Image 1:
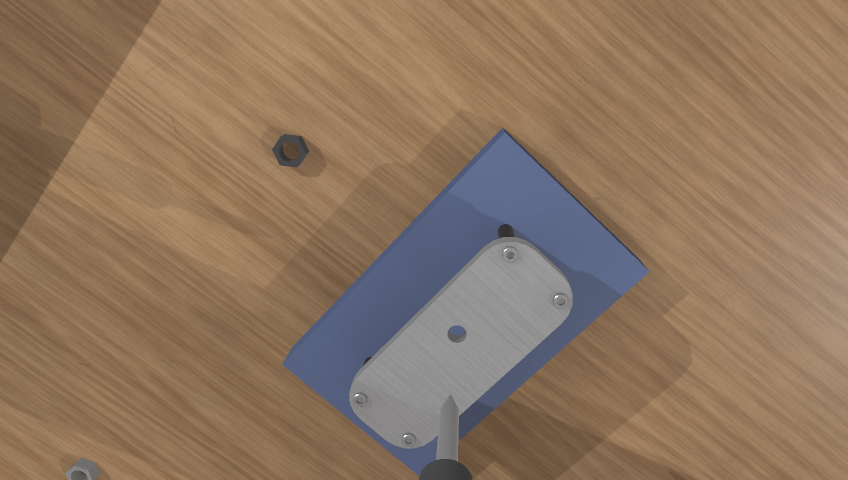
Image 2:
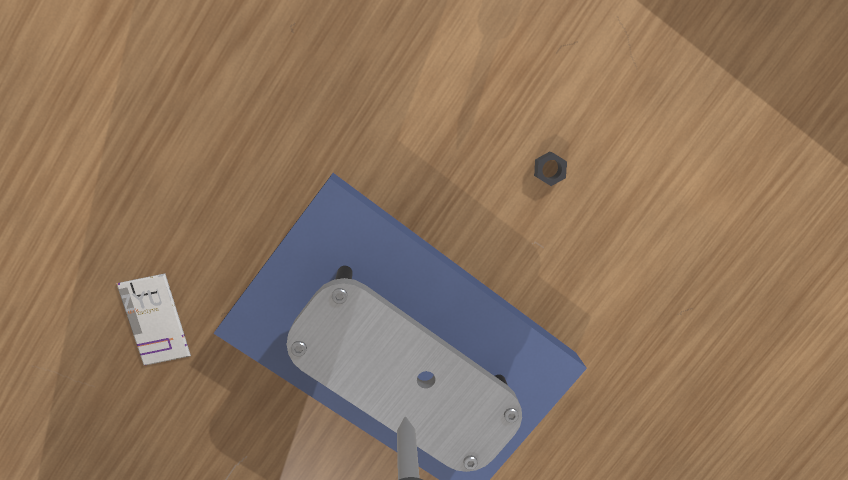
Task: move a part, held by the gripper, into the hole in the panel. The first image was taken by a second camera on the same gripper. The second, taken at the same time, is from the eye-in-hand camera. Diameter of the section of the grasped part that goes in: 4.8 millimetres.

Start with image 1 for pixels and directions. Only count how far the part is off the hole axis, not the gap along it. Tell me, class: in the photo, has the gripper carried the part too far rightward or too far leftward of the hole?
It has carried it too far leftward.
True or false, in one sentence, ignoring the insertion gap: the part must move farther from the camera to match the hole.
False, it must not move farther from the camera.
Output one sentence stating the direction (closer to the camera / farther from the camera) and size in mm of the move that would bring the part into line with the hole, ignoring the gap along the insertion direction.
Move it 7 mm closer to the camera.
